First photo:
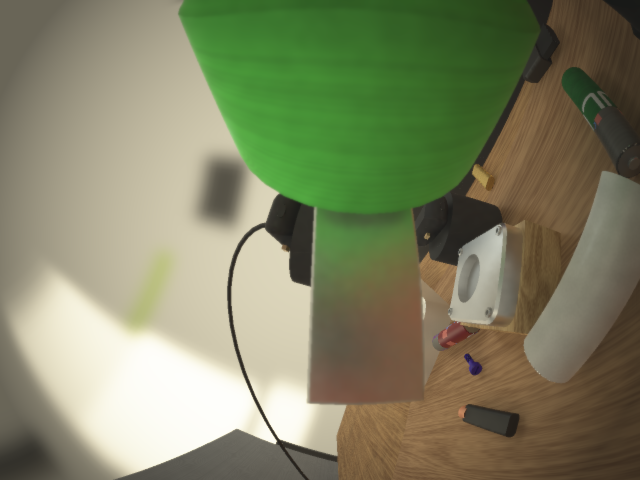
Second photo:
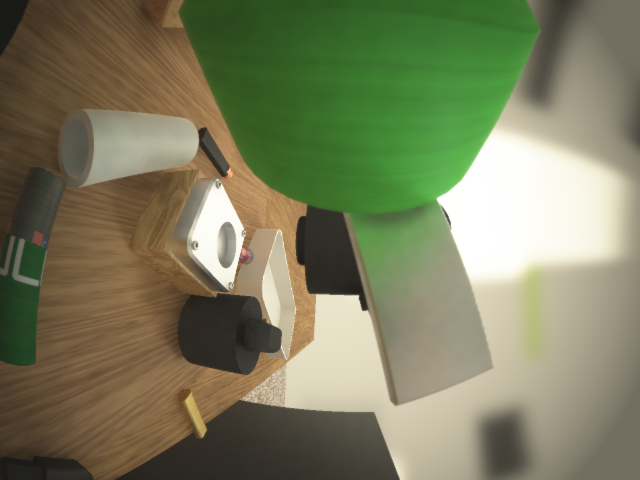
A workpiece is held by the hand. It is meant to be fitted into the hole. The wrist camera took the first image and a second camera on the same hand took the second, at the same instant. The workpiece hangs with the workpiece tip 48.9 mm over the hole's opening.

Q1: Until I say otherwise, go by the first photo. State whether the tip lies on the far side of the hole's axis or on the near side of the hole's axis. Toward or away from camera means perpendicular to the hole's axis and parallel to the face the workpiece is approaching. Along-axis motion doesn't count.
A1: Near side
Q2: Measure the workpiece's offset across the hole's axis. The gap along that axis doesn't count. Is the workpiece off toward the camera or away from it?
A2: toward
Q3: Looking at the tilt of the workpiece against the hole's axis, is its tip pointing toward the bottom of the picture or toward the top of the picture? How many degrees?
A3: 0°
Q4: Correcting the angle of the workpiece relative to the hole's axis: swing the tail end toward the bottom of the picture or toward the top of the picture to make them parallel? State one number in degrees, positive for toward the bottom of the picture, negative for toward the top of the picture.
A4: 0
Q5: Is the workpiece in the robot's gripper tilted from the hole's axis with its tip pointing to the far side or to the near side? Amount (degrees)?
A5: 0°
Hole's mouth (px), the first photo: (468, 278)
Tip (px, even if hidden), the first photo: (397, 253)
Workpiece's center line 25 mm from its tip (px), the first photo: (352, 242)
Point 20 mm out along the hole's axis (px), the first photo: (439, 271)
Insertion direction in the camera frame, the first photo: [0.96, 0.23, -0.18]
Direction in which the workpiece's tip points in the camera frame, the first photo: [0.96, 0.23, -0.18]
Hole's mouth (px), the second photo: (227, 244)
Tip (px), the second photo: (299, 240)
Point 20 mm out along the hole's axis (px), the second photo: (256, 246)
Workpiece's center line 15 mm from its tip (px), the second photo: (326, 241)
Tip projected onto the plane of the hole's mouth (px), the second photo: (220, 238)
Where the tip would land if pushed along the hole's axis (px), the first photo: (476, 272)
